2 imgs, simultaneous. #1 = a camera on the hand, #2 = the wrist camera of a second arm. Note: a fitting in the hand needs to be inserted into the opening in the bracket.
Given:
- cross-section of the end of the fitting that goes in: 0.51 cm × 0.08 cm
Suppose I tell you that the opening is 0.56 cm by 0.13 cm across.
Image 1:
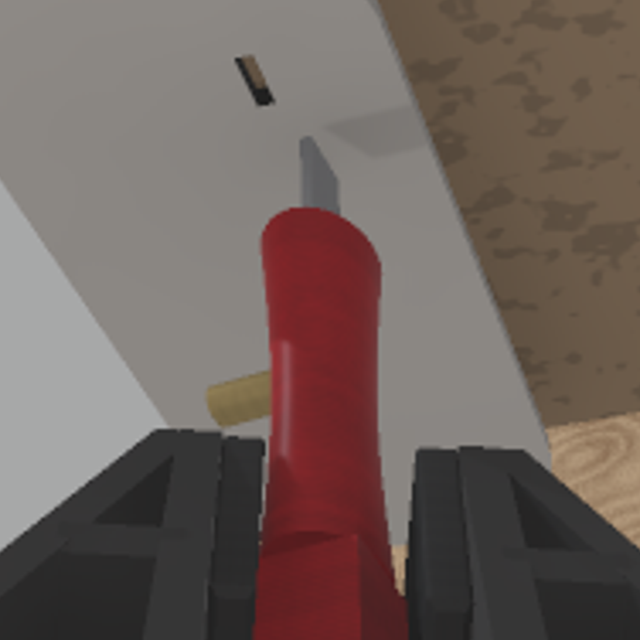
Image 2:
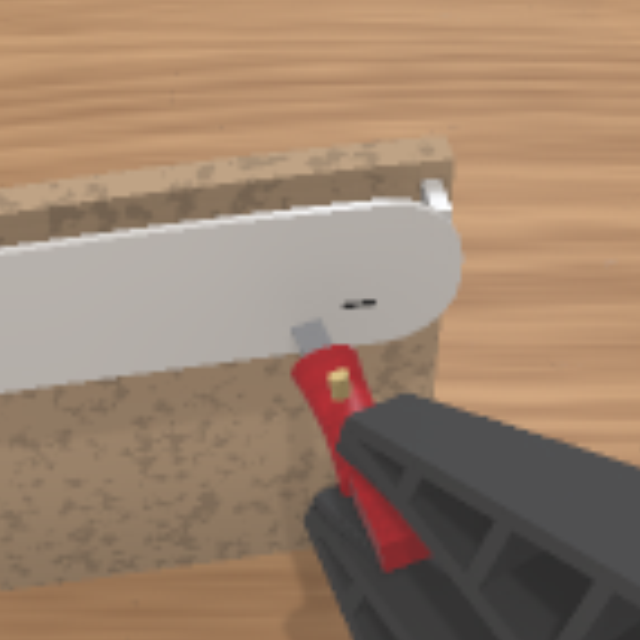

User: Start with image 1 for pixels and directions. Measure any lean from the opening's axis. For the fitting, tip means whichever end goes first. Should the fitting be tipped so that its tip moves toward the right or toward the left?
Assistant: Its tip should move toward the left.
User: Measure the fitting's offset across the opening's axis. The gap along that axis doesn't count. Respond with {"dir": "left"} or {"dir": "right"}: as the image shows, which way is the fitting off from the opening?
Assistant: {"dir": "right"}
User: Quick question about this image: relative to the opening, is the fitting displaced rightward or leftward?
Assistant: It's displaced rightward.
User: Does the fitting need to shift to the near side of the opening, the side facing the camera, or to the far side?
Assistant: near
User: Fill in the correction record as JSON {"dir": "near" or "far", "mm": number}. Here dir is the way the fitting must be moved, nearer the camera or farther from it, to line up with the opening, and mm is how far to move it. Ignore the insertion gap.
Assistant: {"dir": "near", "mm": 8.0}
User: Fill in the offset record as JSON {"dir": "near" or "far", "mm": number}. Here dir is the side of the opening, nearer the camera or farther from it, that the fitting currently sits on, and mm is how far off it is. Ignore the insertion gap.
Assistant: {"dir": "far", "mm": 8.0}
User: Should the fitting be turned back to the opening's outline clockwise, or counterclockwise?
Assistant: clockwise
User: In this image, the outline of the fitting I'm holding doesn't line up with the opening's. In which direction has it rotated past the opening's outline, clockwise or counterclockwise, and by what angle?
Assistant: Counterclockwise, 8°.
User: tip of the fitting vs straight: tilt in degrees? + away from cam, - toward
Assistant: +8°
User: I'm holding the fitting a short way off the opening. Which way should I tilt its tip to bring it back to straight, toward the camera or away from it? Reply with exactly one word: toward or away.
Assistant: toward
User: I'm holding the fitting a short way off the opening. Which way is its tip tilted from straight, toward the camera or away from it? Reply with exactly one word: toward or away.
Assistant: away
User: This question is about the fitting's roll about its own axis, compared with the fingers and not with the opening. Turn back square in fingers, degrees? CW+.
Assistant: +26°
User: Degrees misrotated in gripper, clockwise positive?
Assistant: -26°
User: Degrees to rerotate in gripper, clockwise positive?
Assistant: +26°
